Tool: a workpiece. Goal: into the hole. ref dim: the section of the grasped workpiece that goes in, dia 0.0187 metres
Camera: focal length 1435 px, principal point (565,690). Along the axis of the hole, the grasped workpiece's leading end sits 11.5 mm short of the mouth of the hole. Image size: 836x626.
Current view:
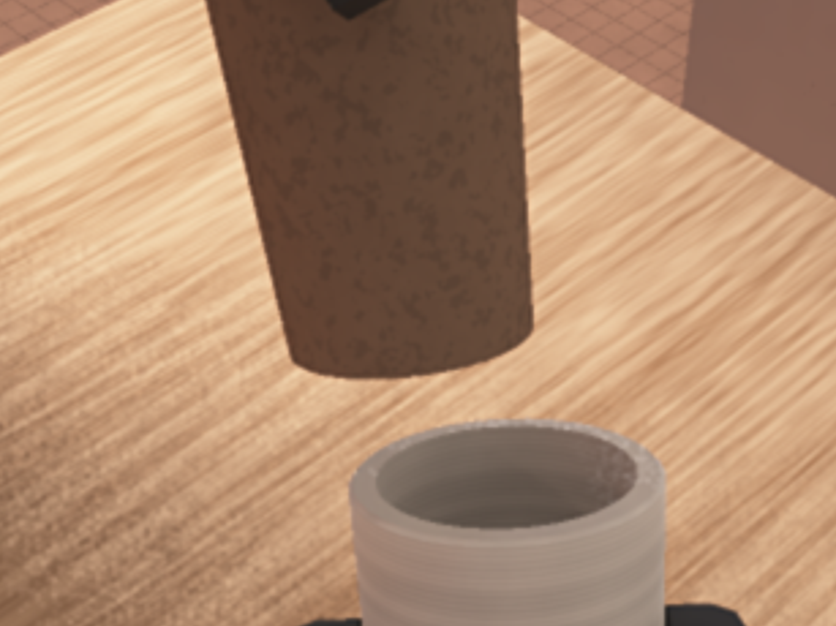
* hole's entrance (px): (507,473)
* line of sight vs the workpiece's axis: 73 deg
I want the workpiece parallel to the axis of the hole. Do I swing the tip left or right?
left
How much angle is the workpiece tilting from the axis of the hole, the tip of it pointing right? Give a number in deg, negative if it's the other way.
+4
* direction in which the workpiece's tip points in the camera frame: [0.08, 0.85, 0.52]
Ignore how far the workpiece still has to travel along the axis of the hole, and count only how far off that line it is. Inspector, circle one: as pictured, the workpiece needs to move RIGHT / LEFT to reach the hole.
Right
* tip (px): (411,337)
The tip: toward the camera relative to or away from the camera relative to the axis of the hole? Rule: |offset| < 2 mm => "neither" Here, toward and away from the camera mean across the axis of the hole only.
toward
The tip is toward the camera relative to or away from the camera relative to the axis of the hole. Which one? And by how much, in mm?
2.9 mm toward
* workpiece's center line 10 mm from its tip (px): (390,185)
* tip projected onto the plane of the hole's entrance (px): (424,493)
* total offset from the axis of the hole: 6.8 mm
